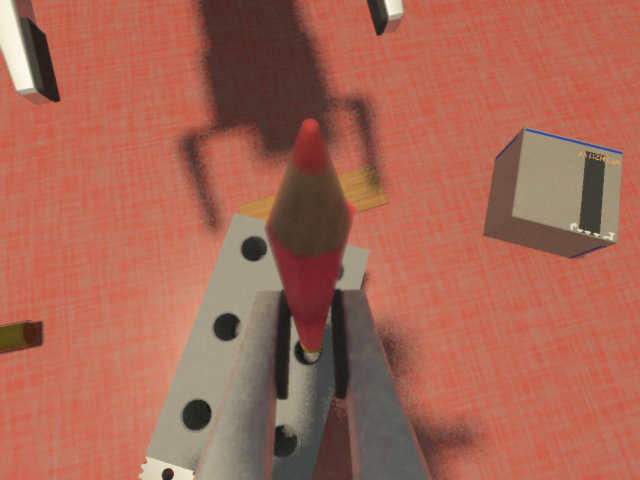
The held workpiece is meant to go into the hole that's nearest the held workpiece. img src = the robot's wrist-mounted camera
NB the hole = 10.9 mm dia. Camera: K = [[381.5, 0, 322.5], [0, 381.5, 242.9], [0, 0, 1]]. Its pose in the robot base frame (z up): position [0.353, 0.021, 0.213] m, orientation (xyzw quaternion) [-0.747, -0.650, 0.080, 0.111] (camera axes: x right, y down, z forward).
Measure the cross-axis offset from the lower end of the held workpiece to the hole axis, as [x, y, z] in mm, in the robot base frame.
[2.8, -1.8, 0.0]
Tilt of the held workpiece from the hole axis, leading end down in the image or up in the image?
down
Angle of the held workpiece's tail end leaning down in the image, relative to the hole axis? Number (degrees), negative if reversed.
-4
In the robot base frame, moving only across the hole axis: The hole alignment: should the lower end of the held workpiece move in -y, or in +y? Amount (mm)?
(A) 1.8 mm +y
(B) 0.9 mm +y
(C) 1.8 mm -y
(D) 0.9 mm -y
C
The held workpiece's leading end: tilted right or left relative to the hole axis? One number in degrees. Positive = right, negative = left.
0
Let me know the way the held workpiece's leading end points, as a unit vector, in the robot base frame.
[0.07, -0.01, -1.00]
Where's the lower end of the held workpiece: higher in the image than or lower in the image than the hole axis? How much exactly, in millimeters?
higher, 3.0 mm
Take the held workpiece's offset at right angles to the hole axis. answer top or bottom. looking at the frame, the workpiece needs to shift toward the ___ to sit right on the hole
bottom
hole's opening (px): (308, 350)
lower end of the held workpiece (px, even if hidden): (311, 342)
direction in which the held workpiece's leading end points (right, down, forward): [-0.03, 0.33, 0.94]
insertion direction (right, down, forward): [-0.03, 0.27, 0.96]
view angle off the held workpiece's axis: 5°
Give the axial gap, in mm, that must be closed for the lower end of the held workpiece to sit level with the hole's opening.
Can't tell exactly from nearly end-on: about 0 to 9 mm. A look from the side would help.
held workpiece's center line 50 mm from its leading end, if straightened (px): (310, 339)
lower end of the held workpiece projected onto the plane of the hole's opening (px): (311, 342)
